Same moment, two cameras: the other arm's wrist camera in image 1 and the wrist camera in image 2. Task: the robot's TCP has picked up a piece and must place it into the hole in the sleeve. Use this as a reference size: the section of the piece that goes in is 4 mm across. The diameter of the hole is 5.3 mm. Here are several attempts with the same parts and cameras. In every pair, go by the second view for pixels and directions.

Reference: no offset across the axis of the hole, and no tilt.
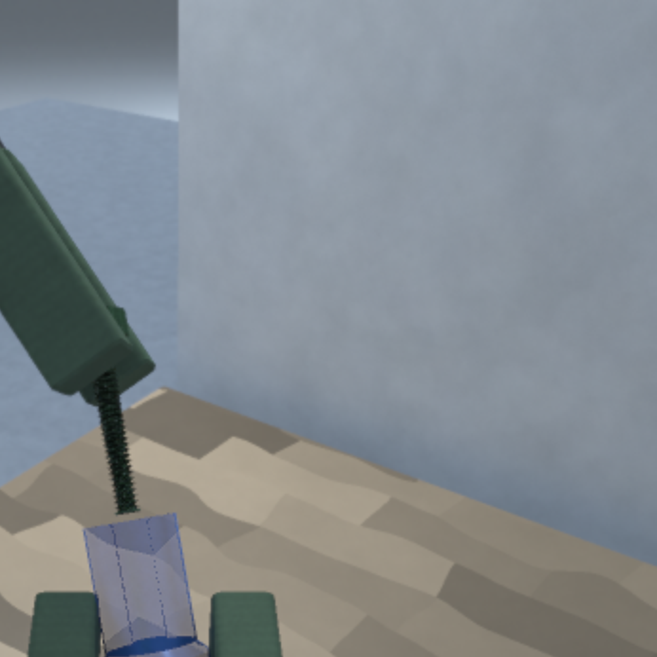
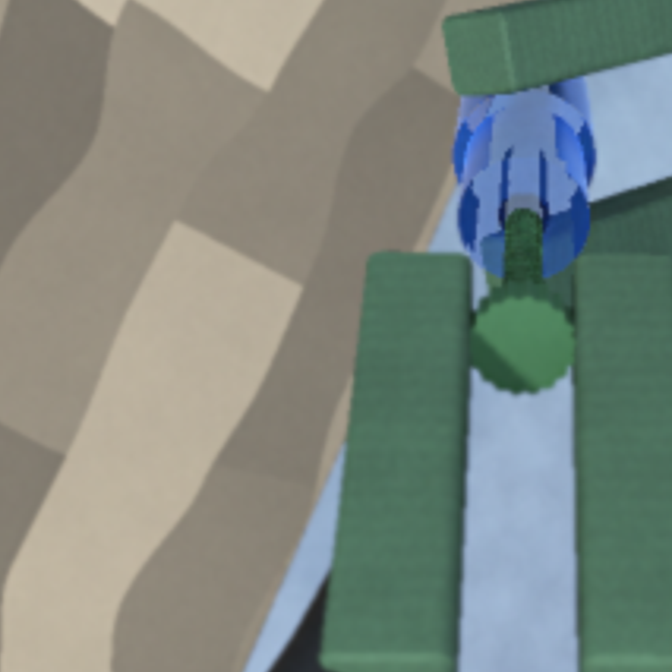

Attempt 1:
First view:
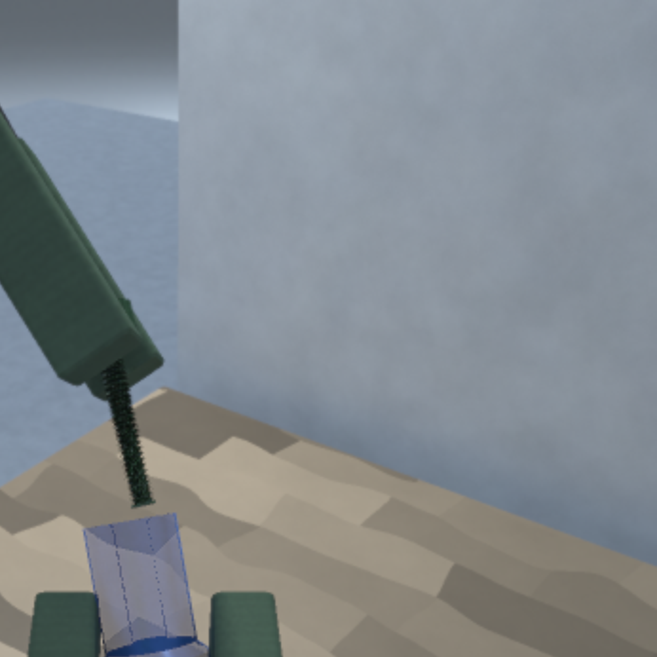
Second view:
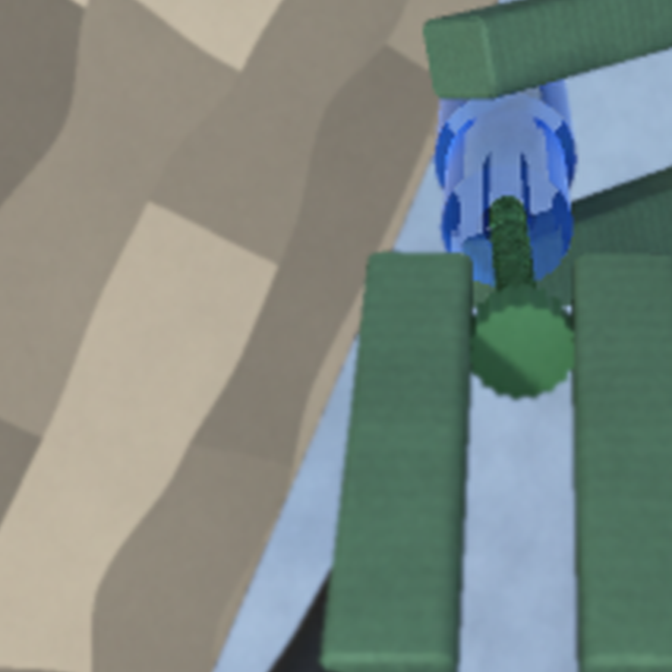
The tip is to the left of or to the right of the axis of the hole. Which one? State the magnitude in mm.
0 mm
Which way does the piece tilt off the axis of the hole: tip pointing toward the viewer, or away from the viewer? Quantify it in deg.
Toward, 3 degrees
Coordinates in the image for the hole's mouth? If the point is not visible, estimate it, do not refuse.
(506, 227)
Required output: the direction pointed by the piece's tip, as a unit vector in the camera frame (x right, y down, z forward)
[-0.06, -0.41, 0.91]
